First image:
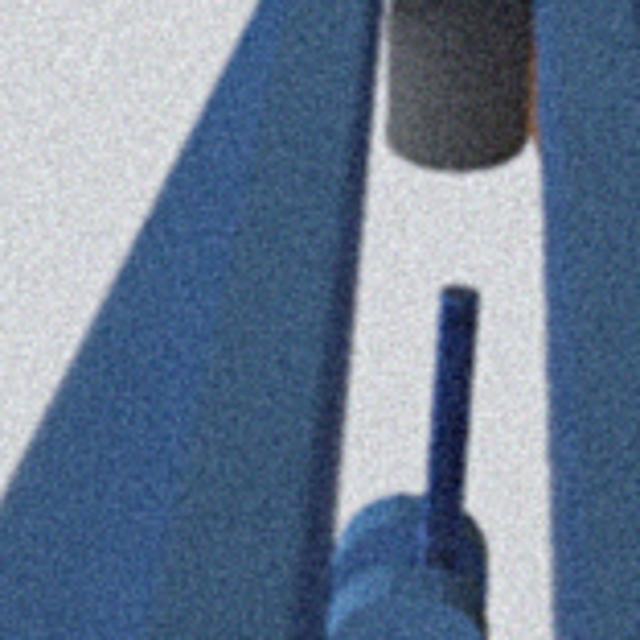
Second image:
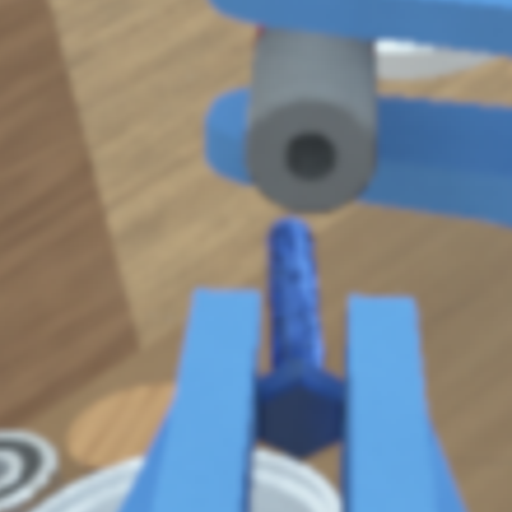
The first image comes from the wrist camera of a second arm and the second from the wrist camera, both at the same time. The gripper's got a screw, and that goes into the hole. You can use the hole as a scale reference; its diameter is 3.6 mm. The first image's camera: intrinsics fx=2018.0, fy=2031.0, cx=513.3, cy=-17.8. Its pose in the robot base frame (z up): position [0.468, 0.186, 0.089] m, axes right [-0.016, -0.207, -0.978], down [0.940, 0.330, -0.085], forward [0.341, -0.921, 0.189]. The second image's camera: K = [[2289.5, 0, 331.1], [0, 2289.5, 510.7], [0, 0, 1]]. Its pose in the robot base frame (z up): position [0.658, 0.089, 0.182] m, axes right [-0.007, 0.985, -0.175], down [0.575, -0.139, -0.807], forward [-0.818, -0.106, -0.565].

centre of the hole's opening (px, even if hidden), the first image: [456, 145]
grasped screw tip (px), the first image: [460, 292]
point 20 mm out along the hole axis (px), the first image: [446, 425]
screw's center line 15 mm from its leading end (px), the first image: [444, 497]
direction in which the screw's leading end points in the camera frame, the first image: [0.08, -0.95, -0.30]
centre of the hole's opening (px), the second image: [310, 156]
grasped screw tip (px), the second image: [289, 237]
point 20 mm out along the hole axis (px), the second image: [304, 301]
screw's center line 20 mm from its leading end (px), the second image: [298, 391]
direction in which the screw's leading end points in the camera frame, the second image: [-0.04, -0.53, 0.85]
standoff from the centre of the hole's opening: 10.8 mm
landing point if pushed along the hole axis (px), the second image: [294, 164]
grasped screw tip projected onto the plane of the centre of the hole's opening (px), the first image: [465, 139]
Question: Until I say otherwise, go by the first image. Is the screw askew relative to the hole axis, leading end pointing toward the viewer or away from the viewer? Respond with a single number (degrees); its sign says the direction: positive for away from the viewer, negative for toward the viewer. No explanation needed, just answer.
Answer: +3
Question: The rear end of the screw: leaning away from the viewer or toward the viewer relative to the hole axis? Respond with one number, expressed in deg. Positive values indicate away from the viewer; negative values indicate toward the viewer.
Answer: -3
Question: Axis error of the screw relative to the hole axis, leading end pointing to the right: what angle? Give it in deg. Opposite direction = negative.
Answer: +2
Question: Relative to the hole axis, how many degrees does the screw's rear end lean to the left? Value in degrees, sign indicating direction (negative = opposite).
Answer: +2
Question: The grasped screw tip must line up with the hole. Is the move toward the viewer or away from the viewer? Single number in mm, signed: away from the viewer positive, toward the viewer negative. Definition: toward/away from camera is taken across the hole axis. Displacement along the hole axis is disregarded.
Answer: -1.1
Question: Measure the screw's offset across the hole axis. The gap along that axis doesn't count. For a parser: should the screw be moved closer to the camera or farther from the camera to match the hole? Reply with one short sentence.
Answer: It should be moved closer to the camera.
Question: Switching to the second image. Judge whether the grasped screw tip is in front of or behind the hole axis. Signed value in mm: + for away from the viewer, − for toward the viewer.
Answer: +0.6
